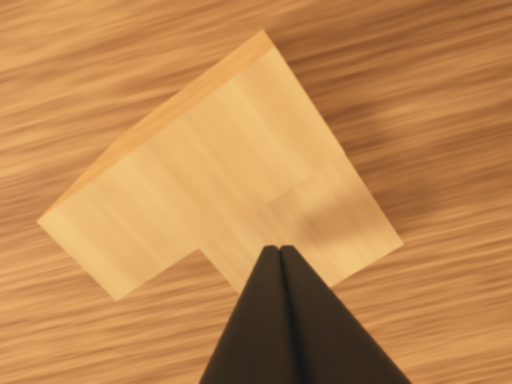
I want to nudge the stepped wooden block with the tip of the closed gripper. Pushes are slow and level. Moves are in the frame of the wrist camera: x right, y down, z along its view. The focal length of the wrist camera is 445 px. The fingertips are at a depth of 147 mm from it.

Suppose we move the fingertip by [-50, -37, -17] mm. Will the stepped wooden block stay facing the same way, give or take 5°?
No.

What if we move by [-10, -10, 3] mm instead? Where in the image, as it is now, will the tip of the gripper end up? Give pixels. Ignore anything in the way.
[249, 227]

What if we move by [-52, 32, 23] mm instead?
[140, 333]
